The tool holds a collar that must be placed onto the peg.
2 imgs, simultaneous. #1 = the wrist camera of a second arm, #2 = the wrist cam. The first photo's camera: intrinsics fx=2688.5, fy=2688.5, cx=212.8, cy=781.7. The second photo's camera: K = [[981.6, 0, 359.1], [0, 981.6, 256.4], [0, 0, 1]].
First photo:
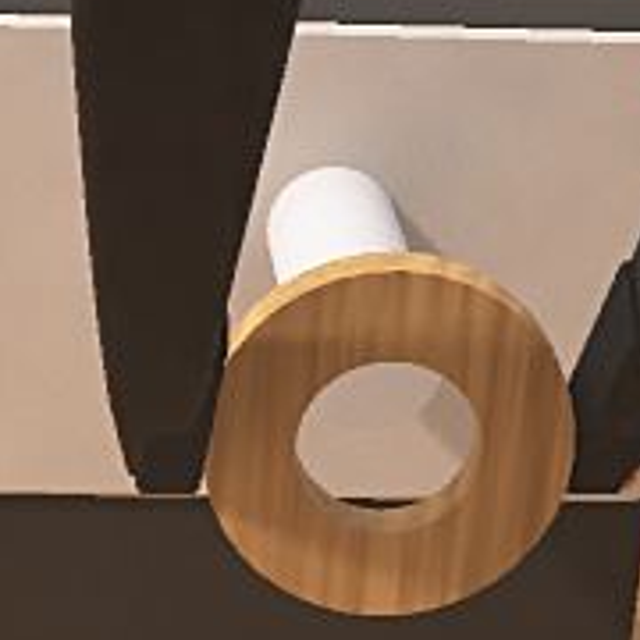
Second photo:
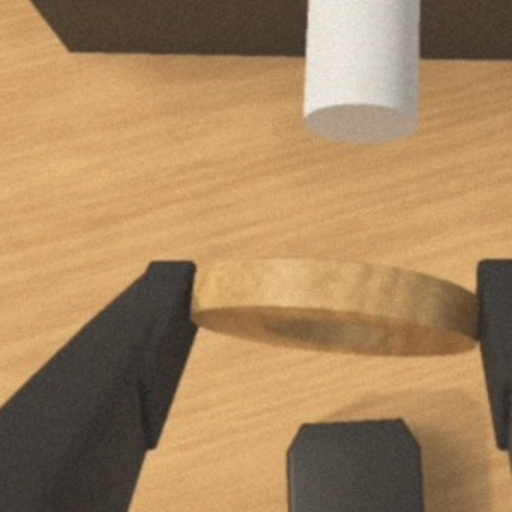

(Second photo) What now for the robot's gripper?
Swing the collar's rear end 3° to the right, pivoting on its leading end. Move the collar 2.4 mm to the right and 3.8 mm away from the viewer. Then push it straight on.
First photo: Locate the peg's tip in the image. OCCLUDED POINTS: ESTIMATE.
(372, 364)
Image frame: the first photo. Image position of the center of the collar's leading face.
(384, 426)
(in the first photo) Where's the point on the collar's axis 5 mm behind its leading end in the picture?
(387, 444)
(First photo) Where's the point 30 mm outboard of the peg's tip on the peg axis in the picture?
(405, 472)
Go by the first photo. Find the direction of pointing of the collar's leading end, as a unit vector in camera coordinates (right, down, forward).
[-0.01, -0.51, 0.86]
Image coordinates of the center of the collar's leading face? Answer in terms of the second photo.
(337, 290)
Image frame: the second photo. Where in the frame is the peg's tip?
(360, 124)
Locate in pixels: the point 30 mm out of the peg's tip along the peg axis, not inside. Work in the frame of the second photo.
(353, 318)
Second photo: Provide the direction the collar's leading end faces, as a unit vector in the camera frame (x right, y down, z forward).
[0.09, -0.97, 0.23]
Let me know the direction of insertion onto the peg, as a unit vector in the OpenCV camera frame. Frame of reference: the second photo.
[0.03, -0.98, 0.21]
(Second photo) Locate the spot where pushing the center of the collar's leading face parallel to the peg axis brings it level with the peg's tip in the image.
(344, 114)
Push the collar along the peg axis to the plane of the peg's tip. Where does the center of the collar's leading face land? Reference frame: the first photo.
(356, 333)
